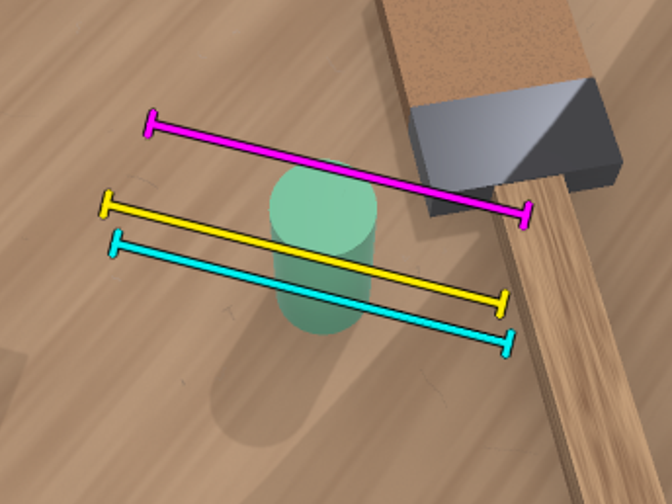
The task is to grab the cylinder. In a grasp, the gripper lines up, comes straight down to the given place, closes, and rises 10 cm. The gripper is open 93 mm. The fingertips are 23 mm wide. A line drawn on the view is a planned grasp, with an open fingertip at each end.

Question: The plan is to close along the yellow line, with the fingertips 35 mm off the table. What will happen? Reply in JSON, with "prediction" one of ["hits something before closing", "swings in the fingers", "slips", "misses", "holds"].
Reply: {"prediction": "holds"}
